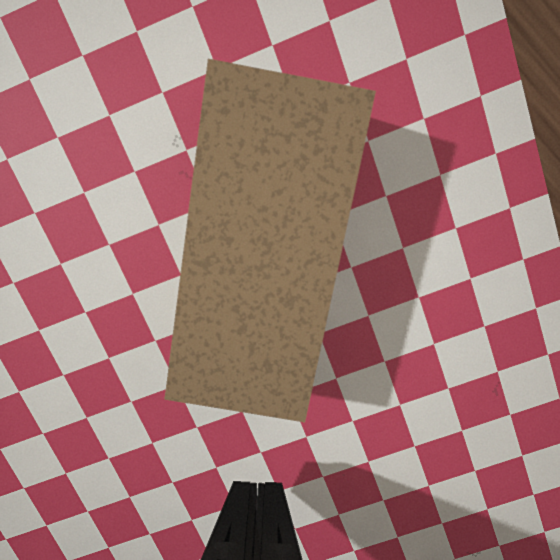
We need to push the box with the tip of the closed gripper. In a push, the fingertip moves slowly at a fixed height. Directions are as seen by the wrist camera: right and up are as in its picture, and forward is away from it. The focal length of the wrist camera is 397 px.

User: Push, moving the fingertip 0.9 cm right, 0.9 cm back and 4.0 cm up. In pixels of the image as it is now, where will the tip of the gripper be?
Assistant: (294, 345)

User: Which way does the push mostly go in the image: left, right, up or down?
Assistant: up

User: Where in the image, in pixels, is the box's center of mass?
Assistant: (263, 251)

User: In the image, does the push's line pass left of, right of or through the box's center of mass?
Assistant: Right of it

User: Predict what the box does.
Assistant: It slides, and turns counterclockwise by about 10° (seen from above).
